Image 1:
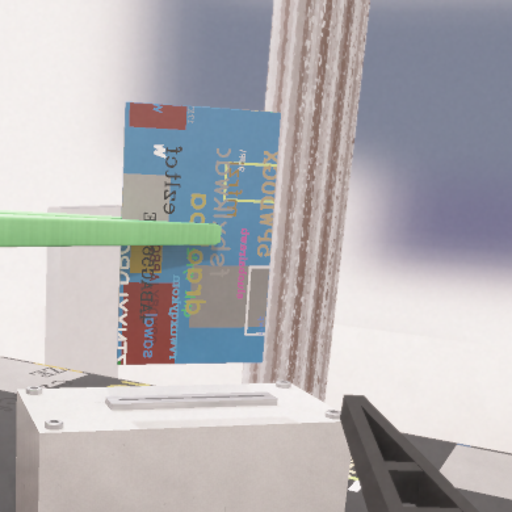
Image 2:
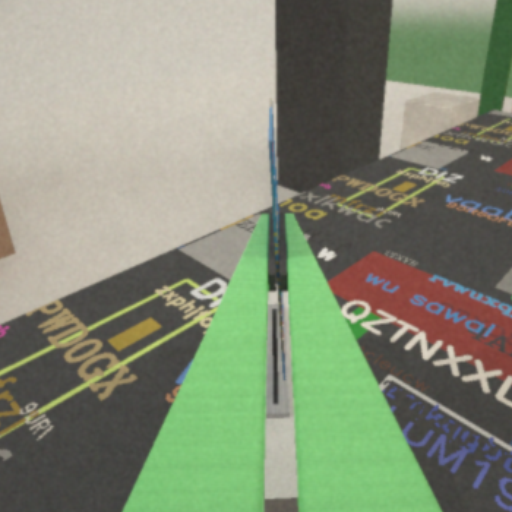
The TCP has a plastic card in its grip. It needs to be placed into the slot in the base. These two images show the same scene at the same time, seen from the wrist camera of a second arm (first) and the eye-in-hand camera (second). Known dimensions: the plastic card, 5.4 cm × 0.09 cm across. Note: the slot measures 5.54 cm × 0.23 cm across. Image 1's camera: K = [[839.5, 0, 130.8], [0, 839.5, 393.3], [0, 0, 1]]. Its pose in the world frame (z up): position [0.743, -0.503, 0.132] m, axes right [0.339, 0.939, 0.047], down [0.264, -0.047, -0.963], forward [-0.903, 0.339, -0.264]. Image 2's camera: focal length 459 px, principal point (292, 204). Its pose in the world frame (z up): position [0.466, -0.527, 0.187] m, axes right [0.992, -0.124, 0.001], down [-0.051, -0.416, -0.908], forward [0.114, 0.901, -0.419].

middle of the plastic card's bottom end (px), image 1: (191, 363)
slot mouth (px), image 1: (193, 397)
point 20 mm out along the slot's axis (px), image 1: (196, 343)
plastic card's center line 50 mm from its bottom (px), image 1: (199, 218)
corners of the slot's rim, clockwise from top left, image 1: (118, 398), (262, 394), (264, 396), (119, 400)
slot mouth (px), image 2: (275, 350)
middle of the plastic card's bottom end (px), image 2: (283, 328)
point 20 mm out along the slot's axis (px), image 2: (274, 311)
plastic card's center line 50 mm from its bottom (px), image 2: (276, 216)
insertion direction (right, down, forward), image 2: [0.00, 0.91, 0.42]
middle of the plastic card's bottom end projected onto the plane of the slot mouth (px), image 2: (283, 354)
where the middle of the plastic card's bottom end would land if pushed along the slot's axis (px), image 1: (188, 400)

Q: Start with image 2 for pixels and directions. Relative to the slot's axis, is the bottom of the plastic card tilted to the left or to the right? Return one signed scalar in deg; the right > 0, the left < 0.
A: 2

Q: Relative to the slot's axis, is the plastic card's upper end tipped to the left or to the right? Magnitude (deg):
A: left, 2°

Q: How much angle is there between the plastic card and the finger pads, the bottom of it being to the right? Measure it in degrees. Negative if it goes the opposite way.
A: 2

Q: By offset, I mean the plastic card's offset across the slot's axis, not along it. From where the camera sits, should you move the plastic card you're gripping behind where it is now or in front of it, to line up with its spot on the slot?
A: Behind

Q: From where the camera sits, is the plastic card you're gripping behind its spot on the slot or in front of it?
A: In front
